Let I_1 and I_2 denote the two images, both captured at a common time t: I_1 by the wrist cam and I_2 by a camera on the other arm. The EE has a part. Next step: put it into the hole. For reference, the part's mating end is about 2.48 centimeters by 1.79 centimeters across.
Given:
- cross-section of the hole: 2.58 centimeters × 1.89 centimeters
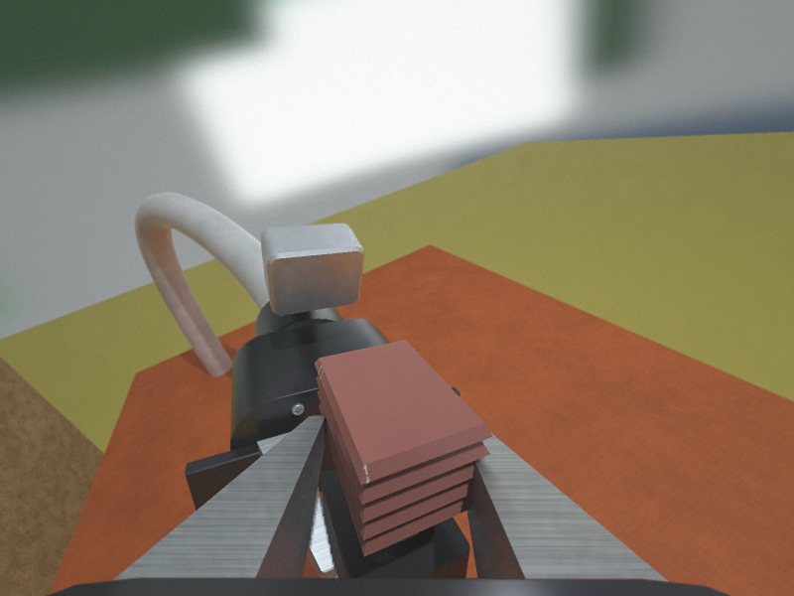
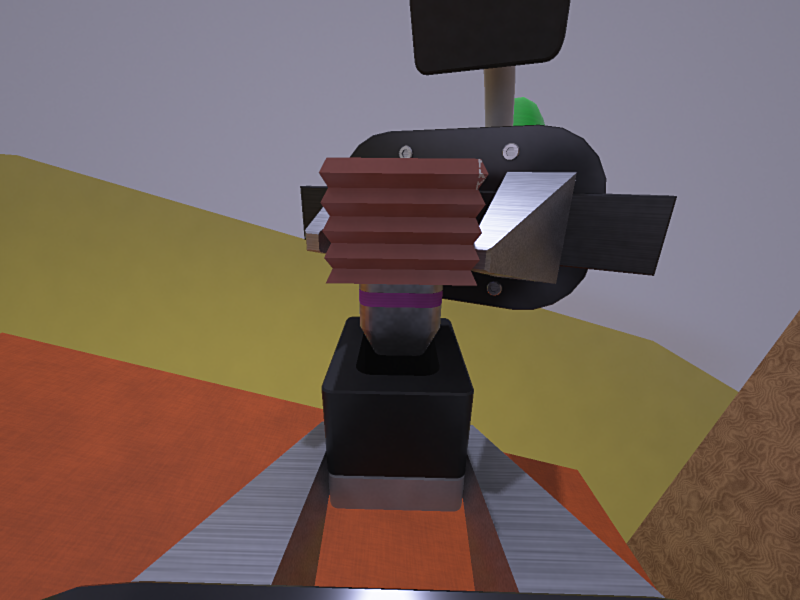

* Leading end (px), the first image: (389, 512)
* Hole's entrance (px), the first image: (387, 506)
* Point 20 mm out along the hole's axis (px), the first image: (387, 453)
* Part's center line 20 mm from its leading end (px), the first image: (389, 458)
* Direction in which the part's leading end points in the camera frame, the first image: [0.00, 0.93, 0.37]
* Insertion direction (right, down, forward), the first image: [0.00, 0.93, 0.37]
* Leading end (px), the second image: (399, 339)
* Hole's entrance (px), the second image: (398, 346)
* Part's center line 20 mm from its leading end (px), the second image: (400, 263)
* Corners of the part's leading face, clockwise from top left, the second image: (378, 325), (421, 326), (425, 355), (373, 355)
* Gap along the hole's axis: 0.9 mm
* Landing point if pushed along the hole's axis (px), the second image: (399, 342)
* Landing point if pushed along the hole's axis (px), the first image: (389, 514)

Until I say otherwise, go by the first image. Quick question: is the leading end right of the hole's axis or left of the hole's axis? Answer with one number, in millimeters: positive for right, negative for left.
+0.6

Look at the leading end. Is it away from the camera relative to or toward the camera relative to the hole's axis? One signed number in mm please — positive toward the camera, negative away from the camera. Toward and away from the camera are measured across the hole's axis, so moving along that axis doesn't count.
+2.3

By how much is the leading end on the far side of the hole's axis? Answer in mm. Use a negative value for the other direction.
-2.3

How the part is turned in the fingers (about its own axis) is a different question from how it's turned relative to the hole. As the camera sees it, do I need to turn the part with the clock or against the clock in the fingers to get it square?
with

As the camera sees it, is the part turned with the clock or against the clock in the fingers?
against

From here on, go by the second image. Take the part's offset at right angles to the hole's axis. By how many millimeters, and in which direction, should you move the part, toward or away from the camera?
2.3 mm toward the camera

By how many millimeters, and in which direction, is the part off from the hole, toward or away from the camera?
2.3 mm away from the camera
